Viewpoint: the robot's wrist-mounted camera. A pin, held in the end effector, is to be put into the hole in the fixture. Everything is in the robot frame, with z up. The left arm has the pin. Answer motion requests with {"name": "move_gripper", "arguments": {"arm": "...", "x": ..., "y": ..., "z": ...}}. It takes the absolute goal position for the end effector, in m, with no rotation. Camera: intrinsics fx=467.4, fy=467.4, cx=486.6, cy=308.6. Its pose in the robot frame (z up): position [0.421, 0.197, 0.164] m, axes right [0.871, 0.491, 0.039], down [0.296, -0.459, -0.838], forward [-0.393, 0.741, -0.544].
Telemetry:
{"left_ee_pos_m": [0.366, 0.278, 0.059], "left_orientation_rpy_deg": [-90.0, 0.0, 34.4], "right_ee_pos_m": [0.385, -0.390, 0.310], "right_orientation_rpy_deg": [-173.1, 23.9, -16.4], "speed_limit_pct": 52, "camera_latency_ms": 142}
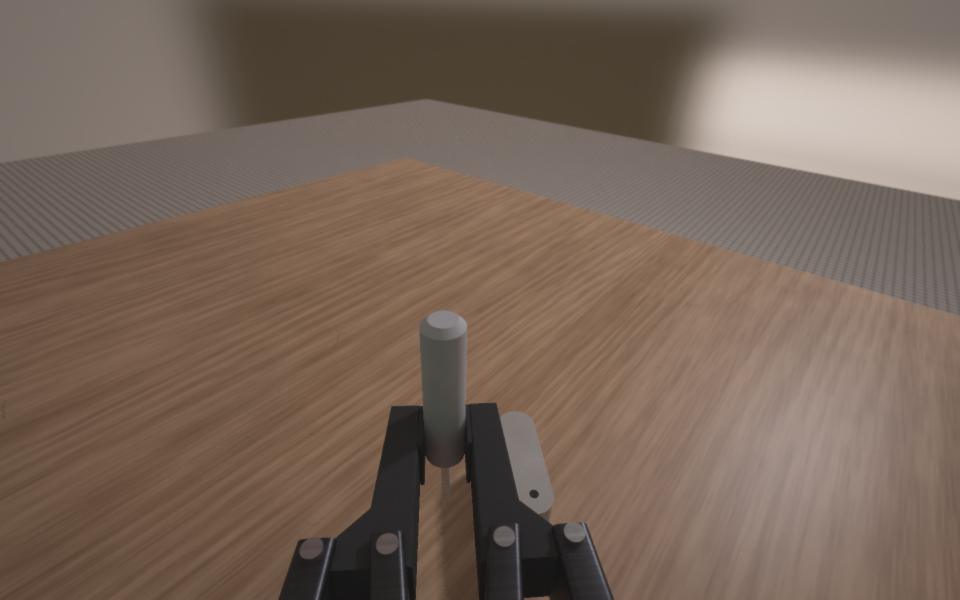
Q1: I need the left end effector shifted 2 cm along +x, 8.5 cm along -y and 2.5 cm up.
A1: {"name": "move_gripper", "arguments": {"arm": "left", "x": 0.386, "y": 0.193, "z": 0.084}}
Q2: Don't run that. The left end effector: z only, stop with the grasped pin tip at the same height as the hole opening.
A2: {"name": "move_gripper", "arguments": {"arm": "left", "x": 0.366, "y": 0.278, "z": 0.057}}
